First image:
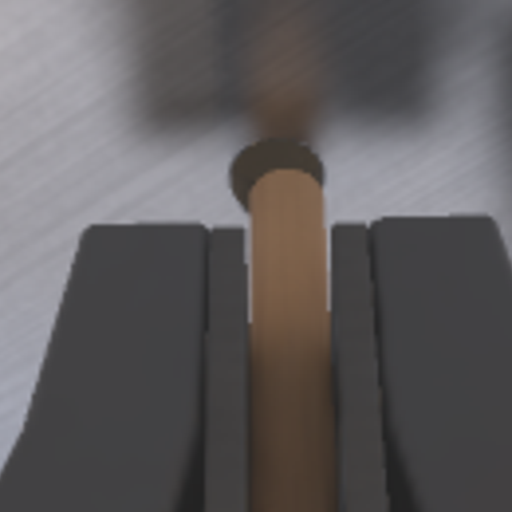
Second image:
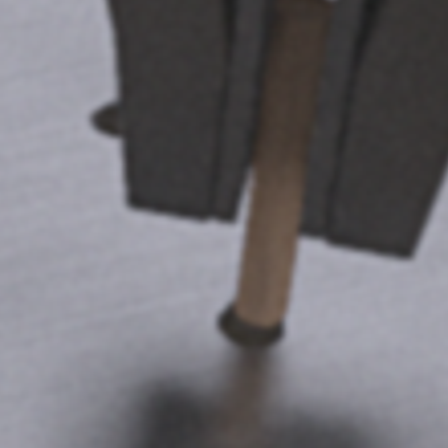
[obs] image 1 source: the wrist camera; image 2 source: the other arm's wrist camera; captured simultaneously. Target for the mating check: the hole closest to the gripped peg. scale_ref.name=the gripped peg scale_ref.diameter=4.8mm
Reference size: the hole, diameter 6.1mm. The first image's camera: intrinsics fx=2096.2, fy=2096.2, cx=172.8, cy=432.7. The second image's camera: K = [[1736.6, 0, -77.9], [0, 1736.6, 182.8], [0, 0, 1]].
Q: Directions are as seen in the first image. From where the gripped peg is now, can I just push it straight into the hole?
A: Not yet. Move the gripped peg 0.6 mm to the left. Then slide it straight in.
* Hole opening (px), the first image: (276, 180)
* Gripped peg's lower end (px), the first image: (286, 200)
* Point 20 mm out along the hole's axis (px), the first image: (279, 376)
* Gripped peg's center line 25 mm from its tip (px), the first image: (293, 460)
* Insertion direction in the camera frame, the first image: [0.03, -0.65, 0.76]
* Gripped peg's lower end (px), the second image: (261, 306)
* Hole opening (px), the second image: (251, 323)
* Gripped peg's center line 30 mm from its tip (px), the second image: (302, 27)
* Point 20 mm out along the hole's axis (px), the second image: (276, 149)
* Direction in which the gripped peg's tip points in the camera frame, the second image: [0.02, 0.77, 0.64]
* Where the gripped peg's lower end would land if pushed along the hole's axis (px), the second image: (258, 324)
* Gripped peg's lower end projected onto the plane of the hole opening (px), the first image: (286, 180)
